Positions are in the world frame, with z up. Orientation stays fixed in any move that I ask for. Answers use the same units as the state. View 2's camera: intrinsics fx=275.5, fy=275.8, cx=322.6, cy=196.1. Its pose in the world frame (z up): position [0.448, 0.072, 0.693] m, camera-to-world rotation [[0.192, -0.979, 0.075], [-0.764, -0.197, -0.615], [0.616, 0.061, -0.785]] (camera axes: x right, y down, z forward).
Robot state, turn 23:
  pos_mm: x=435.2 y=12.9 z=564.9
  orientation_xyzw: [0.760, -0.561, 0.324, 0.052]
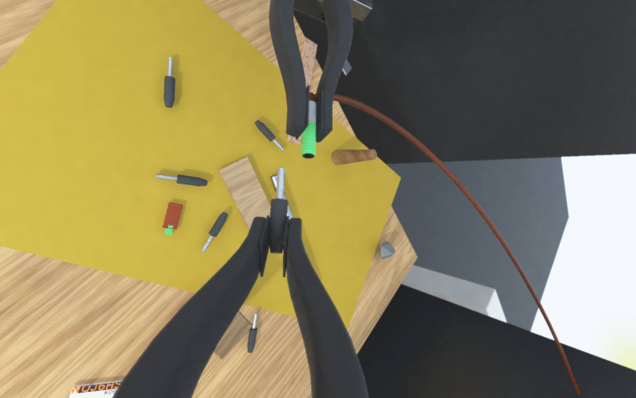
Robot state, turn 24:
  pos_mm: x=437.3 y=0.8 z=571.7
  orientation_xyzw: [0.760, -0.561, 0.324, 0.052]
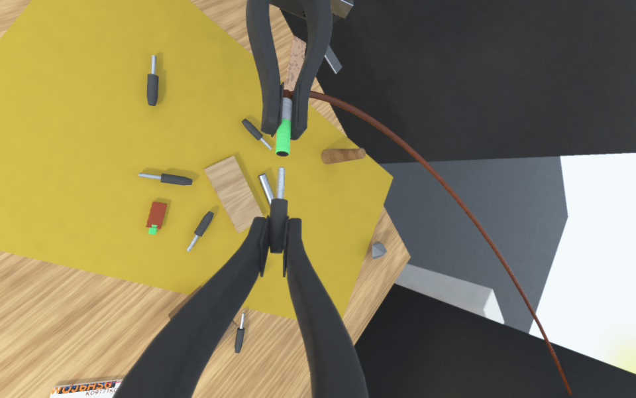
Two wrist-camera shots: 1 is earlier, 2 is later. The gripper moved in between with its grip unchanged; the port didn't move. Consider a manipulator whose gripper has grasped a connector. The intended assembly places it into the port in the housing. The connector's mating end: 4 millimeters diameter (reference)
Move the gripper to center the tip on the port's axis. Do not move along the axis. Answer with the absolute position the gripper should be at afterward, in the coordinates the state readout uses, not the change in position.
x=437.3 y=0.7 z=571.6
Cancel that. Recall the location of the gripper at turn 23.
x=435.2 y=12.9 z=564.9
